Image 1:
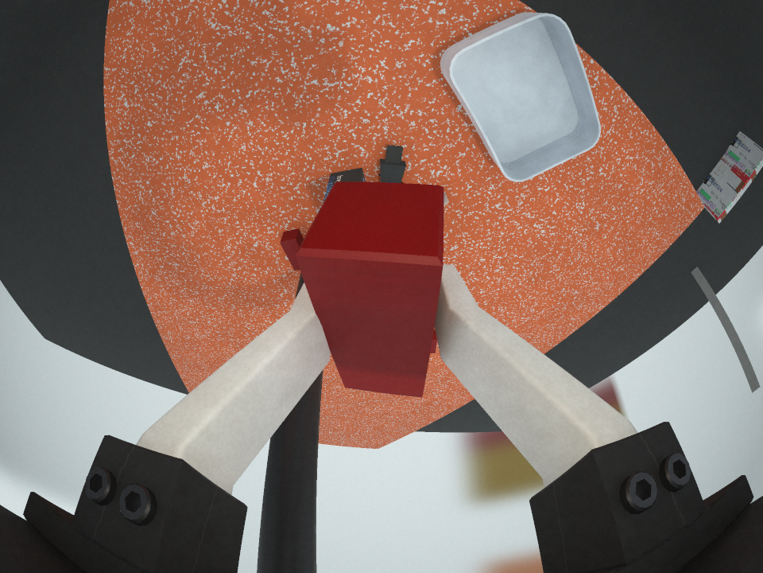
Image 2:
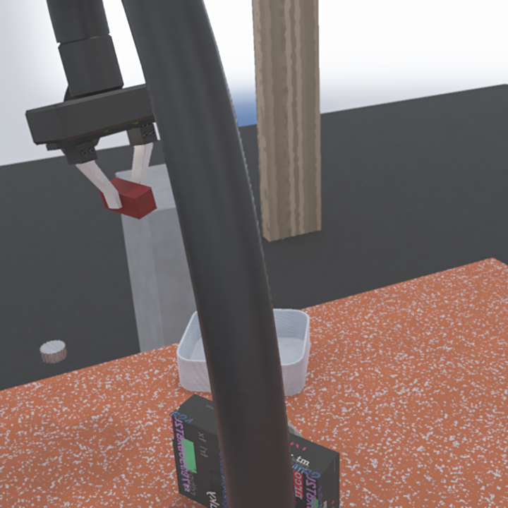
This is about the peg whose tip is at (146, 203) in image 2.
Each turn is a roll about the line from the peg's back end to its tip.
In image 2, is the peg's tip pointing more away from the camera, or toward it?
Toward
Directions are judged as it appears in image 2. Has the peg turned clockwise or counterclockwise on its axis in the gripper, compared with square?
Counterclockwise
